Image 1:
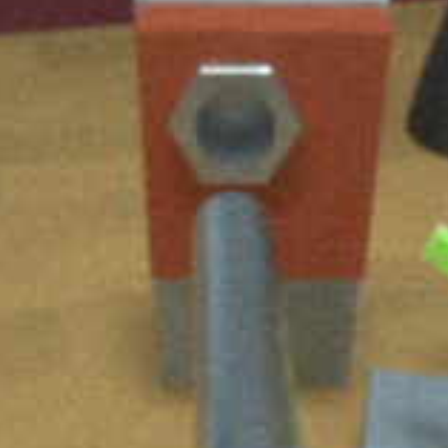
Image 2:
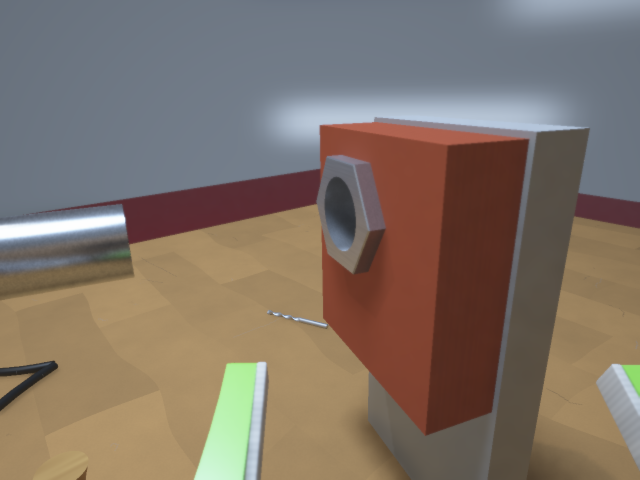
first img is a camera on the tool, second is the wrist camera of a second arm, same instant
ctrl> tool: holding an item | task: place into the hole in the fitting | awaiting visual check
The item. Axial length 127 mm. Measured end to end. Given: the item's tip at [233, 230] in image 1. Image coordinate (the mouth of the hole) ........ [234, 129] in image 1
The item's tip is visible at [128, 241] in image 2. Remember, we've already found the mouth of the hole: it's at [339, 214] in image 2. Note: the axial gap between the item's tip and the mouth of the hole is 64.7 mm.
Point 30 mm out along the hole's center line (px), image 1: [234, 172]
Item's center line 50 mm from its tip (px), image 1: [240, 340]
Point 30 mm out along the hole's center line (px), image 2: [250, 225]
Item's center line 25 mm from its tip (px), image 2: [23, 255]
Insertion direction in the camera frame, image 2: [0.93, -0.14, 0.35]
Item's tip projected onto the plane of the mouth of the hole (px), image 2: [339, 213]
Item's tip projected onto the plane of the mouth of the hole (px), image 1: [235, 129]
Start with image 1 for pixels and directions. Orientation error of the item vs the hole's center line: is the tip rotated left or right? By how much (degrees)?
Left, 2°
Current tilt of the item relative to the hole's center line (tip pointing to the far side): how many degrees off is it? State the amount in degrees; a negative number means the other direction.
0
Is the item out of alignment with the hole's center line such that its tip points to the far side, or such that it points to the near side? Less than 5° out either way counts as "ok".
ok
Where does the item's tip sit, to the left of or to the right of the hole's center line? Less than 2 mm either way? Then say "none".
none
